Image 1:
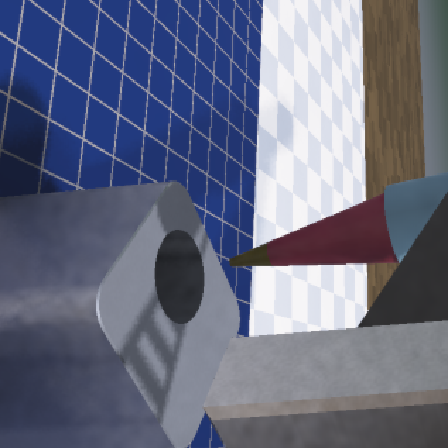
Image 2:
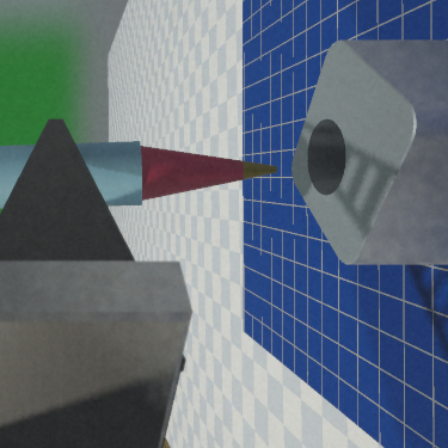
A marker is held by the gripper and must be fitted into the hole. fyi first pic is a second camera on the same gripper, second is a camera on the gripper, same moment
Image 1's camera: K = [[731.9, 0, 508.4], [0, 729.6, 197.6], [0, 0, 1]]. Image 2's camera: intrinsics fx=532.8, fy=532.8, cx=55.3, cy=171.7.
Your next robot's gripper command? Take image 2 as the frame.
Swing the marker's back end 7° to the near side, pivoting on its leading end. Shift the marker 3.3 mm toward the top of the picture and 1.2 mm to the near side. Then push it straight in.
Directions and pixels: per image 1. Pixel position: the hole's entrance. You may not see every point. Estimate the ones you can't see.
(181, 276)
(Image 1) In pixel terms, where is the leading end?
(231, 262)
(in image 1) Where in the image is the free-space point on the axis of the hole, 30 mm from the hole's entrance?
(317, 264)
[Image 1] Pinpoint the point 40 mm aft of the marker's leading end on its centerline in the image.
(415, 223)
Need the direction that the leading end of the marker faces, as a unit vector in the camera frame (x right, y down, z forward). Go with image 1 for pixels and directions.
[-0.98, 0.21, 0.05]
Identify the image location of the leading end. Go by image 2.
(276, 169)
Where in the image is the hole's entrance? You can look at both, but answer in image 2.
(325, 157)
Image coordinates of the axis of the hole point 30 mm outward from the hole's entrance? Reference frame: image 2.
(213, 157)
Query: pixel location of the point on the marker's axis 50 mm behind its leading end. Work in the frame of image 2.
(90, 174)
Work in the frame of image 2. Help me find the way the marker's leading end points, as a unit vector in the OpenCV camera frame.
[0.99, -0.03, -0.12]
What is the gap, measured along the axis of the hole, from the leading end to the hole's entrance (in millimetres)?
12.6 mm
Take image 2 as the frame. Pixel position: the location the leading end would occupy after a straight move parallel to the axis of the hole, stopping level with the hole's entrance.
(322, 169)
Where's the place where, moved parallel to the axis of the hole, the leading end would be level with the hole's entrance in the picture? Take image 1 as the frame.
(173, 267)
